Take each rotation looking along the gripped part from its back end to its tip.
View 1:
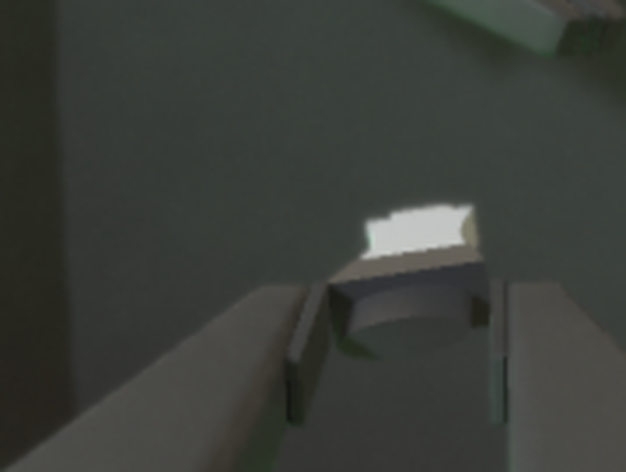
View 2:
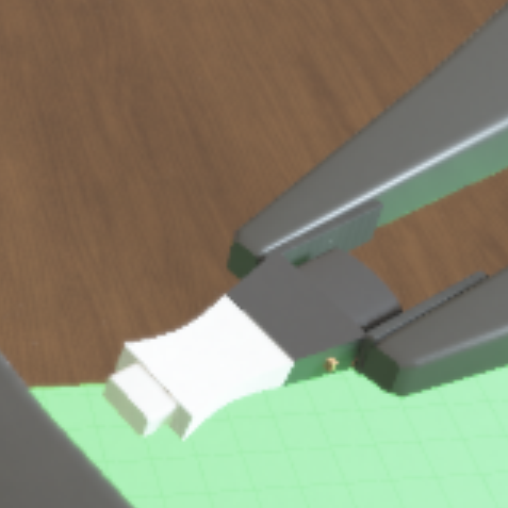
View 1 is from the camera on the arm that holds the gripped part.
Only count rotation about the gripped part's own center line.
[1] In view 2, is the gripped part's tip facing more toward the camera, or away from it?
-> toward

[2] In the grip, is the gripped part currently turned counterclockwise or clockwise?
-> counterclockwise
